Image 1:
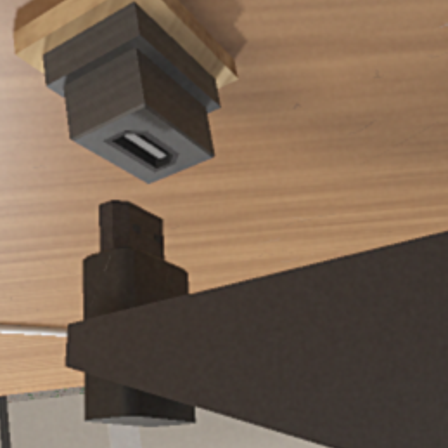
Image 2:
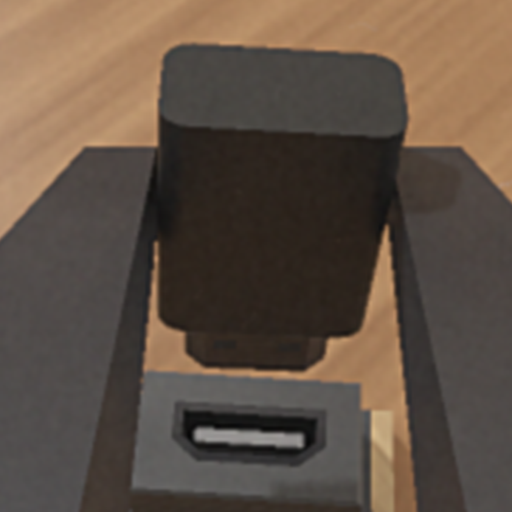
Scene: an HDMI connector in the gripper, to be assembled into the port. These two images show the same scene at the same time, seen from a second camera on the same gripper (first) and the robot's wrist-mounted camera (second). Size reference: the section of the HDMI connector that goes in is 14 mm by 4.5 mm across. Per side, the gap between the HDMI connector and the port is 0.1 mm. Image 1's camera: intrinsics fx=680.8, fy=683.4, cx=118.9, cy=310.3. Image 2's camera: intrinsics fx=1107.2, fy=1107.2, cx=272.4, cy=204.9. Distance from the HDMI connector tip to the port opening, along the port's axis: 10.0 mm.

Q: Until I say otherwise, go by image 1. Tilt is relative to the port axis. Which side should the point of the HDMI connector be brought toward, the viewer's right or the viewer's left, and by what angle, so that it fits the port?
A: The viewer's left, 6°

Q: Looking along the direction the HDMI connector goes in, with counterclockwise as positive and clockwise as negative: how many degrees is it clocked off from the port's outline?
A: 3°

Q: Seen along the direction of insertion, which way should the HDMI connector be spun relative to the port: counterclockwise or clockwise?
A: It should be spun clockwise.

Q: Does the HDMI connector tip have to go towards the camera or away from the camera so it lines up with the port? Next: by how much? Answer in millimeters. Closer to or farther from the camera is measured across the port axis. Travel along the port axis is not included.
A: towards, 1.7 mm
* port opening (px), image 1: (146, 150)
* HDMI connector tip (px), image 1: (135, 212)
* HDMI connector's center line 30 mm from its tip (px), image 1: (141, 393)
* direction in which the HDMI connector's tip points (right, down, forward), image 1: [-0.02, -0.97, 0.24]
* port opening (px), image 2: (249, 434)
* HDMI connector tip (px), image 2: (254, 353)
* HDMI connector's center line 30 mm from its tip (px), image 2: (279, 130)
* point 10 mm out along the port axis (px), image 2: (250, 387)
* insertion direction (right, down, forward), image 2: [-0.03, 0.62, 0.78]
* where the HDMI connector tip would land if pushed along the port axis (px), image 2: (252, 402)
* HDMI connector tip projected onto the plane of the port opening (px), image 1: (127, 158)
